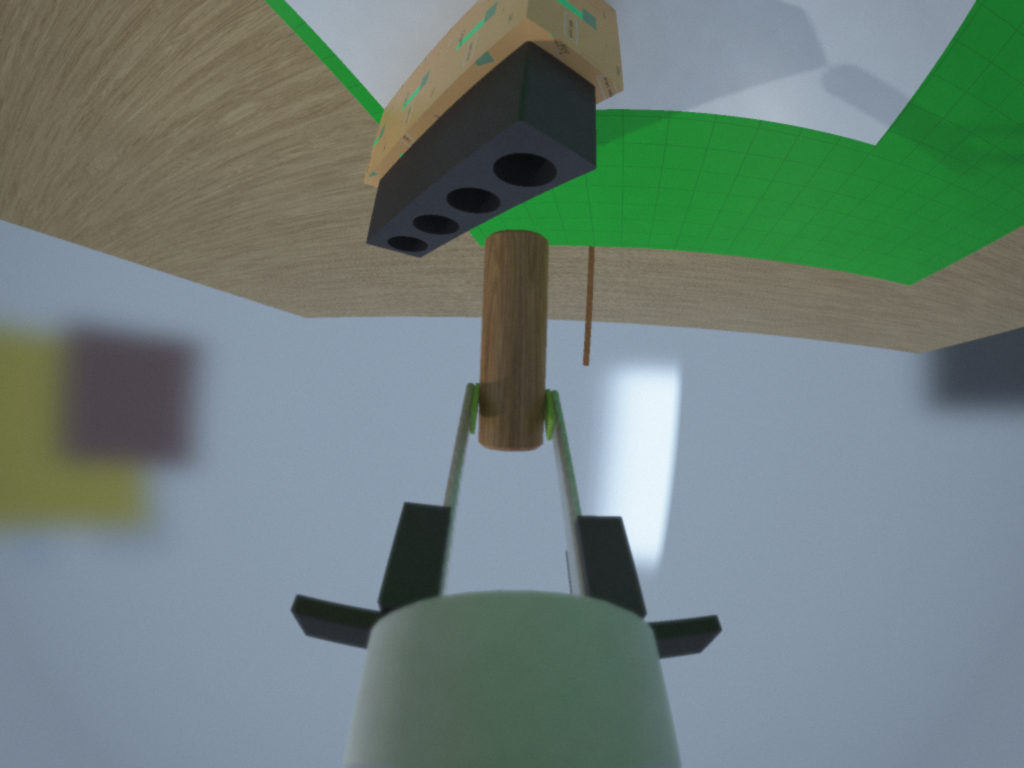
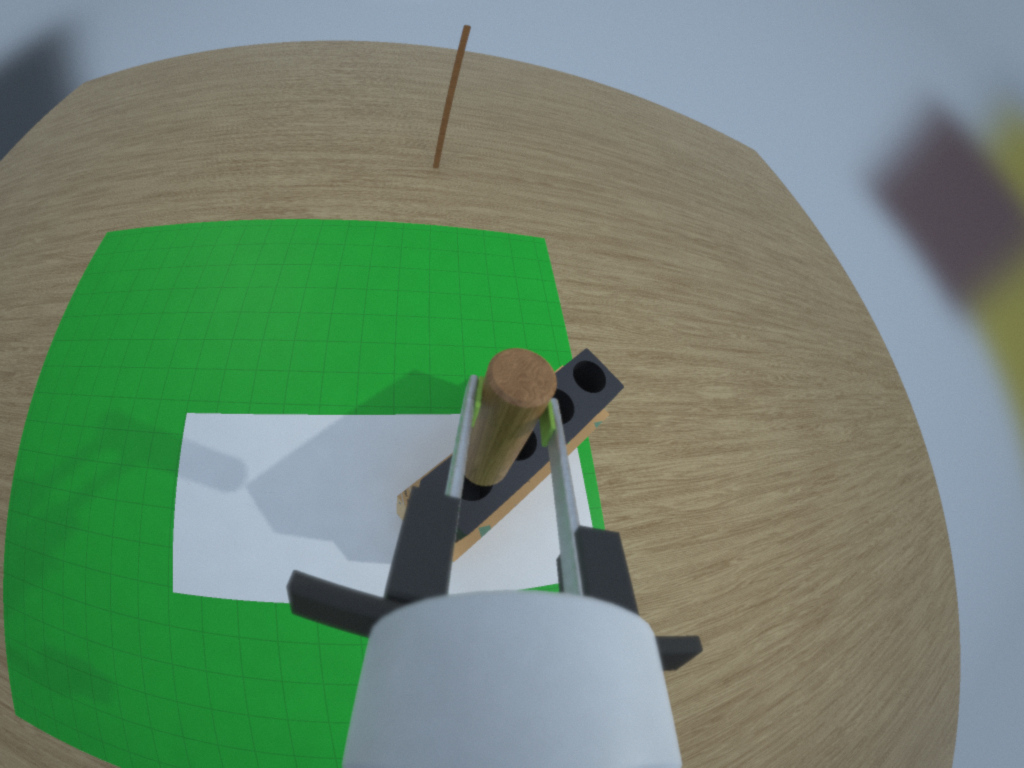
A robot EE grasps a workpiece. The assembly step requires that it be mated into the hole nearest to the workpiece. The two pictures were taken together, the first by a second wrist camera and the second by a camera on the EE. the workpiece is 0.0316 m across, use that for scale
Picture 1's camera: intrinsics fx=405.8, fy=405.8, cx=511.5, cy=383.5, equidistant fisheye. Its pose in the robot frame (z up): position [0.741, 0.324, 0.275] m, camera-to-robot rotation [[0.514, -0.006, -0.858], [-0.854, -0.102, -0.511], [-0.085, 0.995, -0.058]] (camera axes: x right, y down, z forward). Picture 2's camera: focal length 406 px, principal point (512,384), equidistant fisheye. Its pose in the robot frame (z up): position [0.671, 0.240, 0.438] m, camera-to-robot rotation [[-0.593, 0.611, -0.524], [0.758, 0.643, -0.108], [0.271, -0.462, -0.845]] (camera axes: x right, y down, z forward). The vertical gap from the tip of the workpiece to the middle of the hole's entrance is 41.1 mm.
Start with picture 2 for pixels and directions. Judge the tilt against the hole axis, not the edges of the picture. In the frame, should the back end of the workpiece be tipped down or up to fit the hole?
down
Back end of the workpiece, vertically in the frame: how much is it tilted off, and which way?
6°, up
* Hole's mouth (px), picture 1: (524,171)
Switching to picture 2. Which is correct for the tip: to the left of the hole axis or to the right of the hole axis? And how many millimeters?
Right, 0.7 mm
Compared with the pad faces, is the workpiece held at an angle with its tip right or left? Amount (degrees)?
Right, 3°
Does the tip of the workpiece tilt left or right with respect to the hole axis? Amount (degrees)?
Right, 2°
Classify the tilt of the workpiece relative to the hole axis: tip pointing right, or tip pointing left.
Right
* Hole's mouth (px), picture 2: (471,478)
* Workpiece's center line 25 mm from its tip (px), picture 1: (515,287)
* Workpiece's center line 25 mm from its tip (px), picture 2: (490,447)
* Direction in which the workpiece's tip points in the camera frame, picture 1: [0.03, -1.00, -0.03]
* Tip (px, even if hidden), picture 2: (483,463)
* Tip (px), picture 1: (517,238)
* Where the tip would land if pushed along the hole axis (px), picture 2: (472,479)
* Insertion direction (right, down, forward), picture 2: [-0.27, 0.46, 0.84]
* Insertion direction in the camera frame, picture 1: [0.08, -0.99, 0.06]
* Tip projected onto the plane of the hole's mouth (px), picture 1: (523,170)
